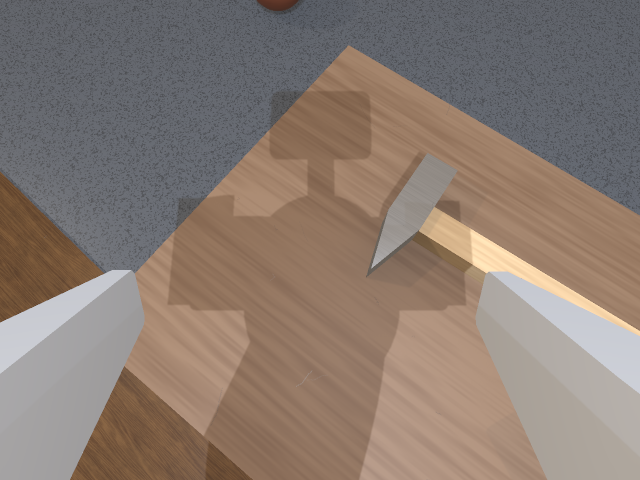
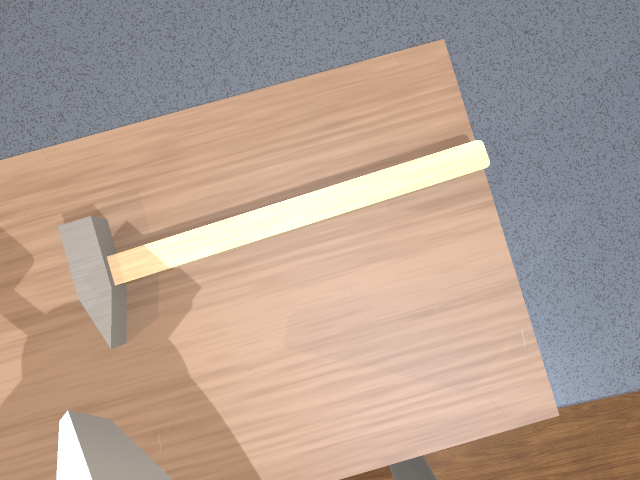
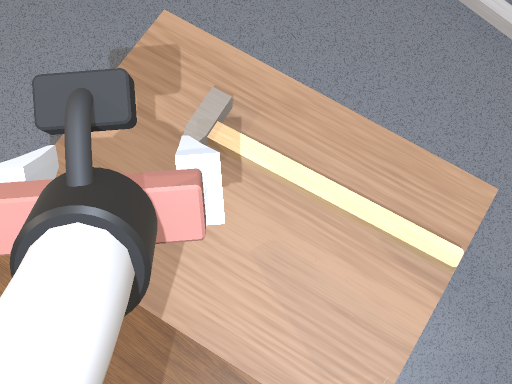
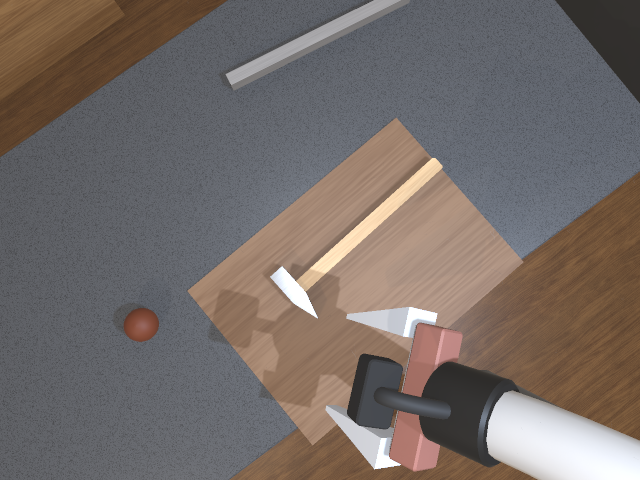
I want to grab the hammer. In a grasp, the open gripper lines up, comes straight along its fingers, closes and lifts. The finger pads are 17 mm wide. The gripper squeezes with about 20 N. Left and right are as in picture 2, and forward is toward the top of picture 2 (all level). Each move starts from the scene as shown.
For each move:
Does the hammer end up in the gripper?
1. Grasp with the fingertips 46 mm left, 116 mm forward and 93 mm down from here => No
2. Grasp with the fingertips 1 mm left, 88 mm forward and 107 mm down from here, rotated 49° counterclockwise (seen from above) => Yes
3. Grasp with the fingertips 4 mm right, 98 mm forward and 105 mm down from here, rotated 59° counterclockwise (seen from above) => Yes
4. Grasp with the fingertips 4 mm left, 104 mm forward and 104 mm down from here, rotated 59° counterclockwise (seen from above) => Yes
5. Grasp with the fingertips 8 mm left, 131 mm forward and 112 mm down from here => No
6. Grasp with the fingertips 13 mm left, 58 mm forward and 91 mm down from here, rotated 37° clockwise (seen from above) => No
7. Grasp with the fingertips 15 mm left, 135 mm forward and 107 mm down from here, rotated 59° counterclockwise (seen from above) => No
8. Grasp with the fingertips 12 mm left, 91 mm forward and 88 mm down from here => No
